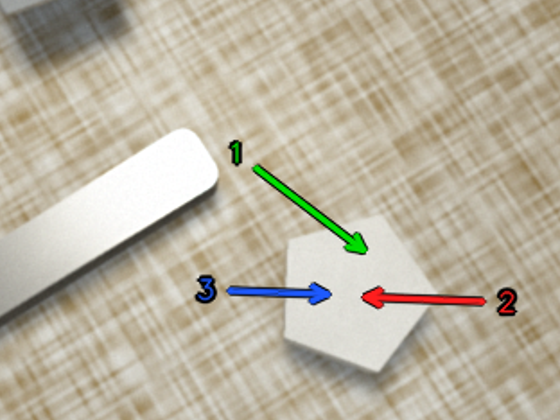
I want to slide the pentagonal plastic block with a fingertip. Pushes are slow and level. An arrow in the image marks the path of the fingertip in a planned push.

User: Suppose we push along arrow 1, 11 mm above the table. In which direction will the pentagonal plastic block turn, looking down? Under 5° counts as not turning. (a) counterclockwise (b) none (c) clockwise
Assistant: c
